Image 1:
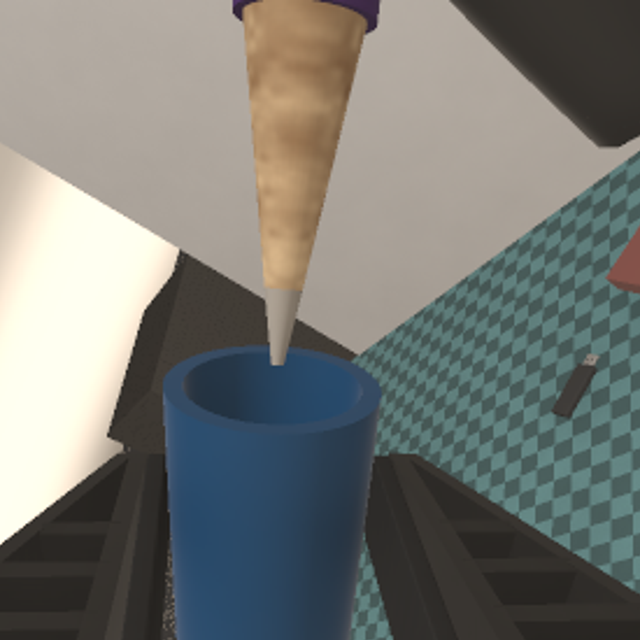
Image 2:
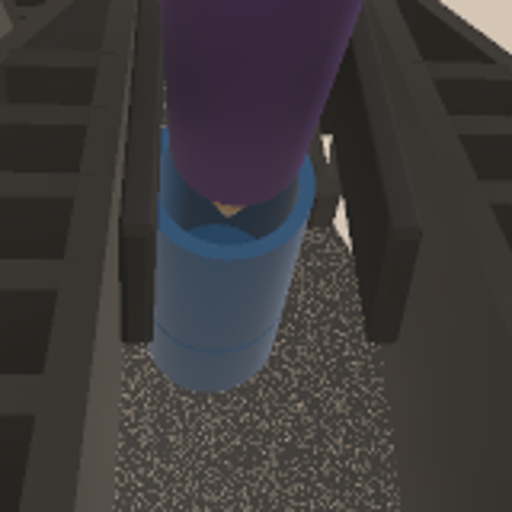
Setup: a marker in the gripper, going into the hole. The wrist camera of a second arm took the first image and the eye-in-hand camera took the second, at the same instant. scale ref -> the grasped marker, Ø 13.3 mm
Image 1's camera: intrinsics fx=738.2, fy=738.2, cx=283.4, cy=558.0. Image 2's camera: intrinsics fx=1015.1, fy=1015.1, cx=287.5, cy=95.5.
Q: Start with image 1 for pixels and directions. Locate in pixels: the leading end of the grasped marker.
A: [277, 364]
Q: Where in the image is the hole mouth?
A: [272, 384]
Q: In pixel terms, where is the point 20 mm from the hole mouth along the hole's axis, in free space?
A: [280, 166]
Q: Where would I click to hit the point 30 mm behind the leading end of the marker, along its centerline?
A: [303, 31]
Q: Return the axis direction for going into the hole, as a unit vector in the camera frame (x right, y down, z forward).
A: [-0.05, 0.81, 0.59]
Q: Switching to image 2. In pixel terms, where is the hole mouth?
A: [228, 179]
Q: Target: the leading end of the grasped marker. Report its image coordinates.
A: [228, 211]
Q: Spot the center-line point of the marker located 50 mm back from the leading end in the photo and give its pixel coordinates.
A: [248, 68]
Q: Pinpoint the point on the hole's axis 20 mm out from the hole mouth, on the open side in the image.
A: [239, 94]
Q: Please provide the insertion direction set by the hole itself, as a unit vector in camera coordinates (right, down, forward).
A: [-0.11, 0.54, 0.83]
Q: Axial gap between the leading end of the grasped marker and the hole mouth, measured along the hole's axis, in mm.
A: 0 mm
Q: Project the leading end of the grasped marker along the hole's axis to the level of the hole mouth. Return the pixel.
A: [227, 212]
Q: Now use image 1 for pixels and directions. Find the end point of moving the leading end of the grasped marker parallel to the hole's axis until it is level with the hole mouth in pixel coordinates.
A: [277, 367]
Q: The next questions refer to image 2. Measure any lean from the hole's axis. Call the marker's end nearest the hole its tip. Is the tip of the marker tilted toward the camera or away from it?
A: away
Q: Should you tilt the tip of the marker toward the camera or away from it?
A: toward
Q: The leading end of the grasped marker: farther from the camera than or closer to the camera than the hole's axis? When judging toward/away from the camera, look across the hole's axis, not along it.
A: closer
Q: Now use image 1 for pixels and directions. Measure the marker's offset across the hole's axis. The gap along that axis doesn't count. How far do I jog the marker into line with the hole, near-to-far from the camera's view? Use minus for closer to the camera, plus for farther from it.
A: -5 mm
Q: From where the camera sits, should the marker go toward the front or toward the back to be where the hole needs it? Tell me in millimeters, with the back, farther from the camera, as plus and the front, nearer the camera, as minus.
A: -5 mm
